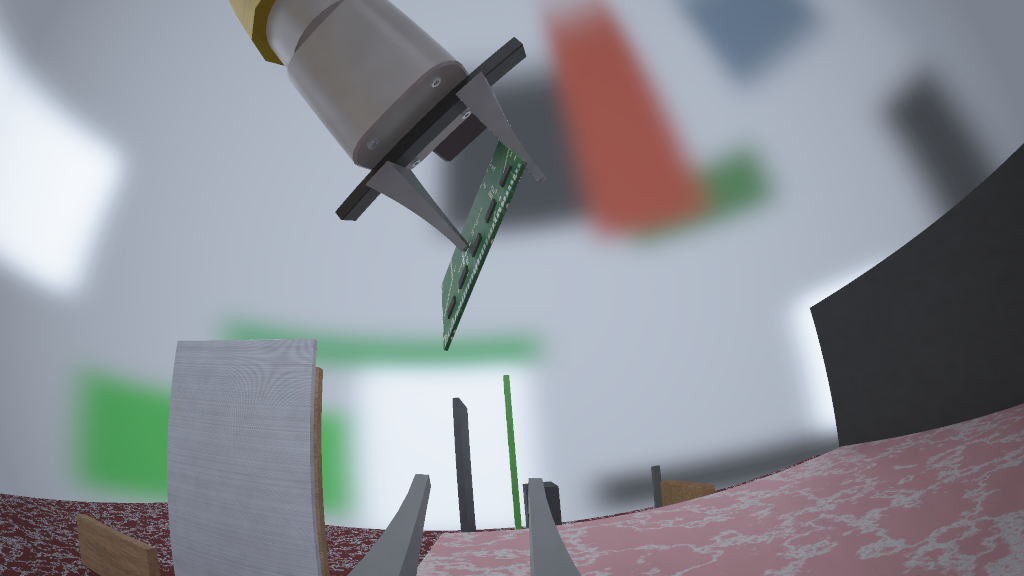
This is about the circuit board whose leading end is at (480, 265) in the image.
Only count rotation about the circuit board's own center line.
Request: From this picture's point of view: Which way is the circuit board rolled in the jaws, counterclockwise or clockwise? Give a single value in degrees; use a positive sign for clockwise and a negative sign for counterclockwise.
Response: -25.3

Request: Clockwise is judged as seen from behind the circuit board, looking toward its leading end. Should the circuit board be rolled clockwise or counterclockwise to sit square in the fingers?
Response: Counterclockwise

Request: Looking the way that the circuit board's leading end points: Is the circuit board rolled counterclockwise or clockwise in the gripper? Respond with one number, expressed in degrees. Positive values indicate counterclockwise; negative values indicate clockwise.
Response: -25.3

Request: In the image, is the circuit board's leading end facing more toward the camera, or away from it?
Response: Toward
